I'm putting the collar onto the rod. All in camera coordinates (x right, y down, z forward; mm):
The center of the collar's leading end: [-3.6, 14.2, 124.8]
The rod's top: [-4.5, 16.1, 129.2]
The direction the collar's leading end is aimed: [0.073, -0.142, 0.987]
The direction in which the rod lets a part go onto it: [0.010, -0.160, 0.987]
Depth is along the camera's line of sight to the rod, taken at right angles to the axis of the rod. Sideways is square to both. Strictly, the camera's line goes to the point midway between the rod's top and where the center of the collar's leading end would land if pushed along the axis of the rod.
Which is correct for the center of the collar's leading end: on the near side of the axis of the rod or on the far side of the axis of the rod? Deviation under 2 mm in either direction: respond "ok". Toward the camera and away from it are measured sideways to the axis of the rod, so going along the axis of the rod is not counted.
near side
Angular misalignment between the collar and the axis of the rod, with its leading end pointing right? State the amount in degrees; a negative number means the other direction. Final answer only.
4
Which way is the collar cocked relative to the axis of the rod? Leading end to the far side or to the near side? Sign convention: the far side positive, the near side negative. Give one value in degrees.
0
